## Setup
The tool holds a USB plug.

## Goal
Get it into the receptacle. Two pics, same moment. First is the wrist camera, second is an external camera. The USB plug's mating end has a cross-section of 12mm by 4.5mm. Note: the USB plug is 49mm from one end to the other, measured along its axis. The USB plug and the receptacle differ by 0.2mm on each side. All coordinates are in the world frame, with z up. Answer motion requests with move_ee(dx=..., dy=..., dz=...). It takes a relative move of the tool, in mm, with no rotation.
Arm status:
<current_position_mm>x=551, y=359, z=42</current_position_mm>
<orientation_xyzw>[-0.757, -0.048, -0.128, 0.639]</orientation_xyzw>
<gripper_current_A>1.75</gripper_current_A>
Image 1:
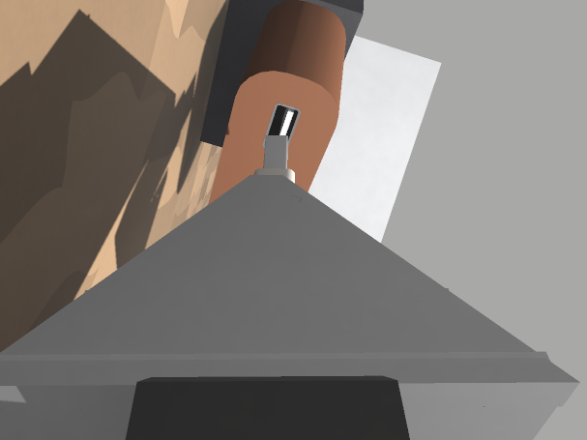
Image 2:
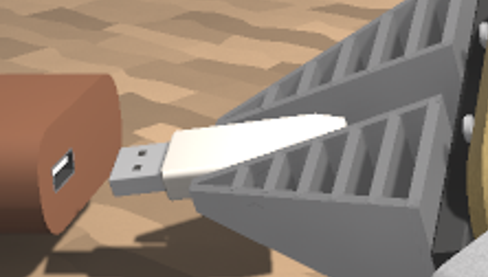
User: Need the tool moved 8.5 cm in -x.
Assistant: move_ee(dx=-85, dy=0, dz=0)
